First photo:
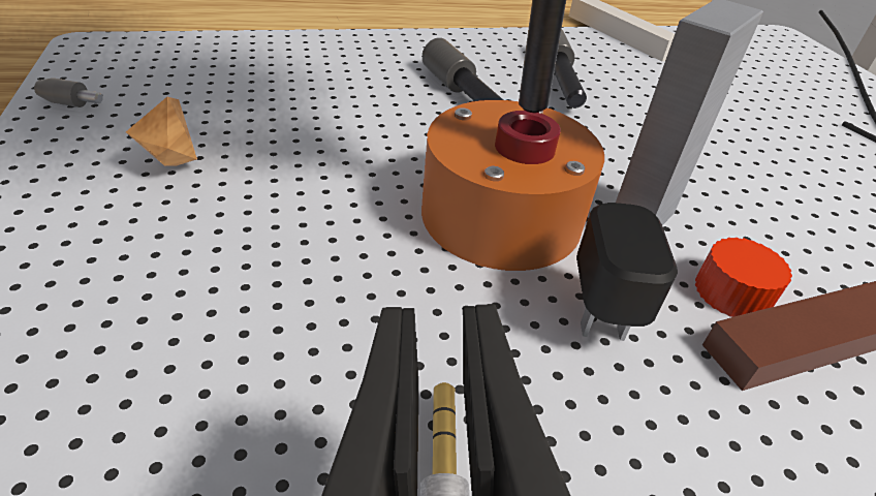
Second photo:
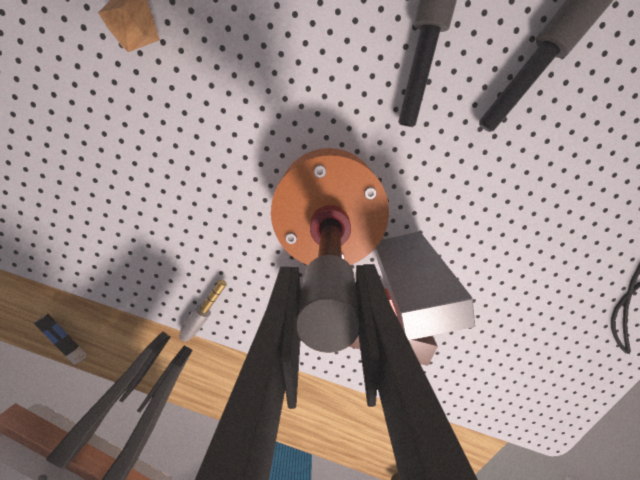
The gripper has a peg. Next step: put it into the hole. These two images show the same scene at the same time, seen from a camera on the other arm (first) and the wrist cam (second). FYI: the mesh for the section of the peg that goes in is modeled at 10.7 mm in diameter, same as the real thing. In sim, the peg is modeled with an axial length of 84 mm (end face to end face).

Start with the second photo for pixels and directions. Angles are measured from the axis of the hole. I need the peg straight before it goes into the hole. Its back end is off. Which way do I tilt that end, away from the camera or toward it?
Away from the camera.
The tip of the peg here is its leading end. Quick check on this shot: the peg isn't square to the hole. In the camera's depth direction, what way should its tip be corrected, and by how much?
Toward the camera, 2°
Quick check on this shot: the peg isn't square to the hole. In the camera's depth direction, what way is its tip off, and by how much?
Away from the camera, 2°
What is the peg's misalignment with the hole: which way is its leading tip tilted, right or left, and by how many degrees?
Right, 2 degrees
